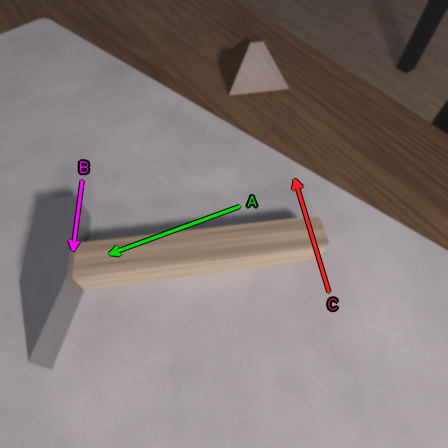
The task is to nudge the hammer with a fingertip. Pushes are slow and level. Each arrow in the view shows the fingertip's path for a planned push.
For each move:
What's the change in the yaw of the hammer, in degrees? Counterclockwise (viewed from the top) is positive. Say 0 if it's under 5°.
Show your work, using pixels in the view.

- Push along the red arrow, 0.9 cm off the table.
Center of mass: [71, 260]
Path: [328, 291] to [295, 180]
Looking along the push, its line passes 14.7 cm right of the center of mass.
Pushing on the right turns it counterclockwise.
Answer: 25
